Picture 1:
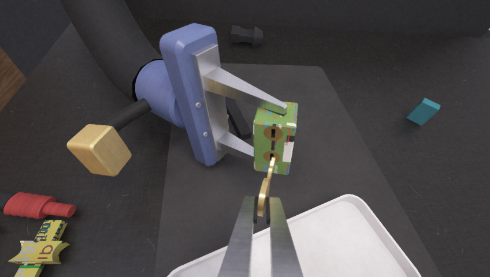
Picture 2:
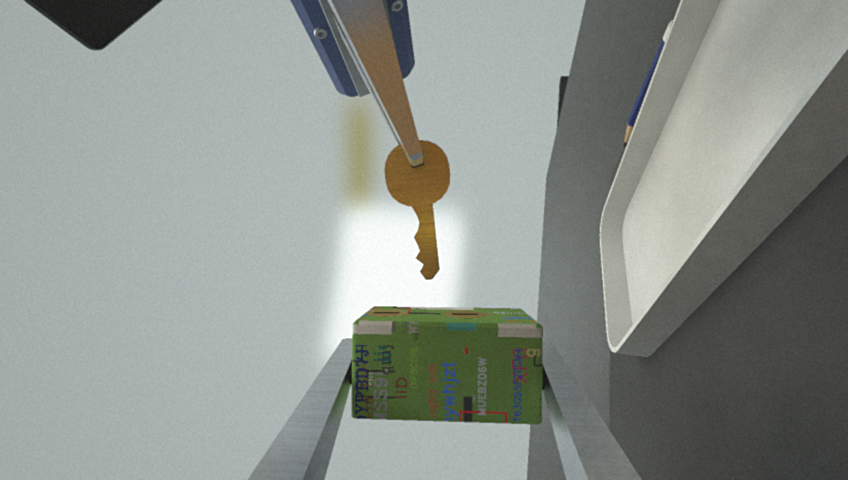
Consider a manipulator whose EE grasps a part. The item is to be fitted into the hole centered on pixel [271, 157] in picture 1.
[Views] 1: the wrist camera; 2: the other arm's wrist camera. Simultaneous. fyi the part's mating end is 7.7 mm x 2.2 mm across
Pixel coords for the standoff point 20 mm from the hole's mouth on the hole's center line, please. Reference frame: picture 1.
(268, 177)

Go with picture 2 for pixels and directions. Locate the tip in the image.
(429, 279)

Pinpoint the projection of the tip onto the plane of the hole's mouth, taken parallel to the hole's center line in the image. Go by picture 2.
(429, 312)

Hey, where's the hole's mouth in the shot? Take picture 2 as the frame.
(464, 314)

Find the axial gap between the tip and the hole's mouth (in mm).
10.9 mm

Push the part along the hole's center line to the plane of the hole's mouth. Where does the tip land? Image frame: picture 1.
(275, 147)

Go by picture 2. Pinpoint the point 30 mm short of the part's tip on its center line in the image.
(419, 188)

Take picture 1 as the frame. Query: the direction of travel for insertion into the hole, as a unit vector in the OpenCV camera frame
[0.20, -0.70, 0.68]

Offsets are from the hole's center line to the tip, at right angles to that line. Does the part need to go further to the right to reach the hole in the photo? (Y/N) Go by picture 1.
N

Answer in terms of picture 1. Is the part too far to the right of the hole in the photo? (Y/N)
Y

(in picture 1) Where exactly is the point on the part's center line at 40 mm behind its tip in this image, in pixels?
(261, 204)

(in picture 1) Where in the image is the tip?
(273, 158)

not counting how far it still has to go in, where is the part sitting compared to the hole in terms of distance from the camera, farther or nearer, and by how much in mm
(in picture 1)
nearer, 11.8 mm

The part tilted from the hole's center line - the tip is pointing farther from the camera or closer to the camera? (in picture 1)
farther

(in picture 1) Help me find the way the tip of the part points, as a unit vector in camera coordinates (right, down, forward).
[0.26, -0.61, 0.75]

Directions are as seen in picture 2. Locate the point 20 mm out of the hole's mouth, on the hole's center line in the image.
(465, 252)

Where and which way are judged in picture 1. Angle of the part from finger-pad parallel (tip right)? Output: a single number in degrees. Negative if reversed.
11.4

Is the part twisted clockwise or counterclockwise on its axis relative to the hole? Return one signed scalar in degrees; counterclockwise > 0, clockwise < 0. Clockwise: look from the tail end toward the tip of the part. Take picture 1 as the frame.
0.0

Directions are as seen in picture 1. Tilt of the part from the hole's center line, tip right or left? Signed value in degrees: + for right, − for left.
3.7

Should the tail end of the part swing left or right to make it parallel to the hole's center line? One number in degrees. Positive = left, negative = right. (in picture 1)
-3.7

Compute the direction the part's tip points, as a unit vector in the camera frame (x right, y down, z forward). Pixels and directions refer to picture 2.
[0.11, 0.99, 0.05]

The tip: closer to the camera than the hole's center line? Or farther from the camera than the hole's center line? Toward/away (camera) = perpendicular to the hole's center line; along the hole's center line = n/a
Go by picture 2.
farther

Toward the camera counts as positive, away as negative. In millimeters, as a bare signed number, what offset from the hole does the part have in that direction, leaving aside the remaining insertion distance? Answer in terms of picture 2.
-2.5
